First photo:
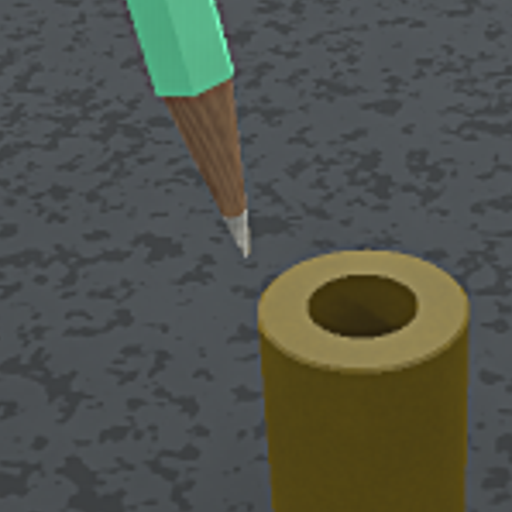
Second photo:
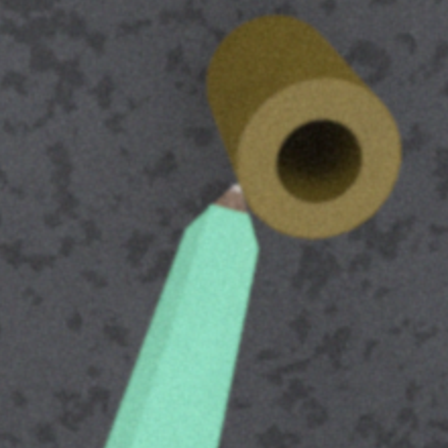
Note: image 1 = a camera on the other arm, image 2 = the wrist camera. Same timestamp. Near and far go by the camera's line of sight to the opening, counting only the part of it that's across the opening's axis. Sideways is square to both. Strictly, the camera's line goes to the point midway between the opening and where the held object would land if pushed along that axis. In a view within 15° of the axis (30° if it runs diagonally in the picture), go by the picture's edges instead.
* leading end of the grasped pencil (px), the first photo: [246, 253]
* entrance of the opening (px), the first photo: [362, 305]
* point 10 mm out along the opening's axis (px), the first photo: [360, 231]
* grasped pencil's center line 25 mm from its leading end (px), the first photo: [187, 54]
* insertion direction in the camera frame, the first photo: [0.08, 0.84, 0.53]
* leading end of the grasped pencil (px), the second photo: [236, 188]
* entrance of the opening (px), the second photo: [319, 161]
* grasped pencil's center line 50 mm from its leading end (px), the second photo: [197, 325]
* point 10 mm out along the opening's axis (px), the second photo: [331, 181]
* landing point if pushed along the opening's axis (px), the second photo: [231, 173]
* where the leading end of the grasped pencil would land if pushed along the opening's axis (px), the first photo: [250, 303]
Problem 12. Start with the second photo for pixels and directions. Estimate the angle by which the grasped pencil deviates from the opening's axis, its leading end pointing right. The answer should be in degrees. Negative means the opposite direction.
+10
